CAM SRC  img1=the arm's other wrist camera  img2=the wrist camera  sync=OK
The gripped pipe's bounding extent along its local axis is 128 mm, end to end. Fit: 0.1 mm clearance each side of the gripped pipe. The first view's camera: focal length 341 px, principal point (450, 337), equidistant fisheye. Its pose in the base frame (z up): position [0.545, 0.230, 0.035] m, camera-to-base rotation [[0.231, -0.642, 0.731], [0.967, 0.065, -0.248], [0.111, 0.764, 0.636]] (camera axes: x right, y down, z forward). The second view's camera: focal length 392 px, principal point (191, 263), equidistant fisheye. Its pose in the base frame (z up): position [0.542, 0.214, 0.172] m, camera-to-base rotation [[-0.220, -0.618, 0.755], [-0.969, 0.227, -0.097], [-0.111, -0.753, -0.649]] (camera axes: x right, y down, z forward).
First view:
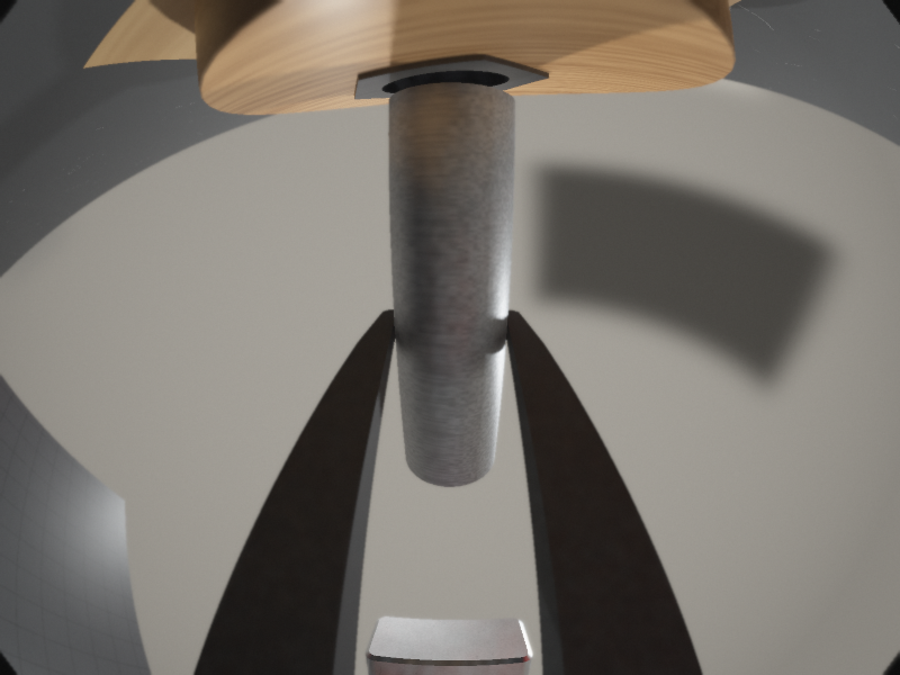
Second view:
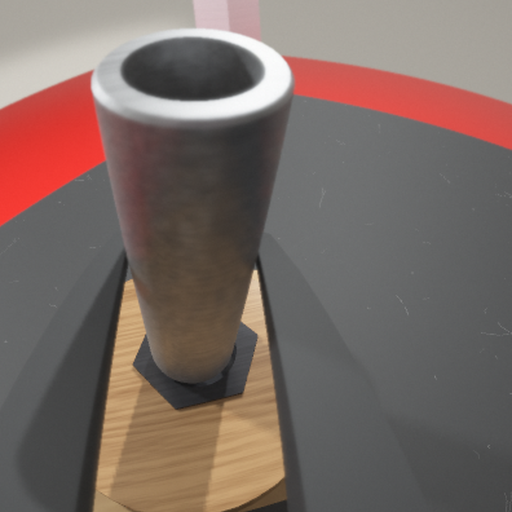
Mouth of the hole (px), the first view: (445, 83)
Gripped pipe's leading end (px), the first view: (451, 101)
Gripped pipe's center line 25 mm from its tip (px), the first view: (451, 181)
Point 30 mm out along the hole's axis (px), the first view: (454, 178)
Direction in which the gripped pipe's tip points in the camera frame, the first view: [0.00, -0.91, -0.41]
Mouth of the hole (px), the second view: (195, 350)
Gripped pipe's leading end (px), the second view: (191, 343)
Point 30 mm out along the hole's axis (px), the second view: (190, 312)
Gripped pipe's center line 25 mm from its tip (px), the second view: (191, 319)
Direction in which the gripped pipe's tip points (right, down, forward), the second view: [0.00, 0.55, 0.83]
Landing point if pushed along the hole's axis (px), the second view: (192, 350)
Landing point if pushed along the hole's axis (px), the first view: (450, 83)
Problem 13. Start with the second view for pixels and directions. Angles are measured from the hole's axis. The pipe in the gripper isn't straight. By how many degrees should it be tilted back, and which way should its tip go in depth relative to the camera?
9°, tip toward the camera
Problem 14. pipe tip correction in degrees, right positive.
4
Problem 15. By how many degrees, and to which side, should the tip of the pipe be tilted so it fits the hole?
4° to the right
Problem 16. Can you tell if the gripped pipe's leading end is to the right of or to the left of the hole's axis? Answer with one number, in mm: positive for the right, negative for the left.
-1.3
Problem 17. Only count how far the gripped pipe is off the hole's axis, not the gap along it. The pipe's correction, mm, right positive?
1.3 mm
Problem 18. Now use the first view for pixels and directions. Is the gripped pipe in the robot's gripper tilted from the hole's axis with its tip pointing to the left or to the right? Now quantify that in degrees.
5° right
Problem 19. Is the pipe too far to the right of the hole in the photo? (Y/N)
Y
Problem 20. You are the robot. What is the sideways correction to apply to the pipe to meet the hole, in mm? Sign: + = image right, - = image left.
-1.4 mm
